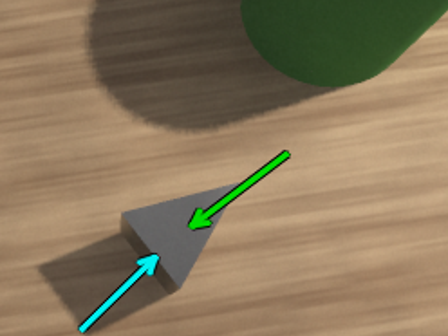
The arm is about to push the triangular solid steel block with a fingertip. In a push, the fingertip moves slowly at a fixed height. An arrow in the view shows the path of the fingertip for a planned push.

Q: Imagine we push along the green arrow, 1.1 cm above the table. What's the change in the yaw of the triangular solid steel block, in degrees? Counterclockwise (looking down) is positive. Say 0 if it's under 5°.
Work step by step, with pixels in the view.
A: The push goes from (286, 154) to (192, 225).
In the view, it goes mostly left.
The center of mass is at (174, 236). Projected to the push's height, it's at (172, 240).
The push's line passes through the center of mass.
Pushing left, through the center of mass, slides it with almost no turn.
Answer: 0
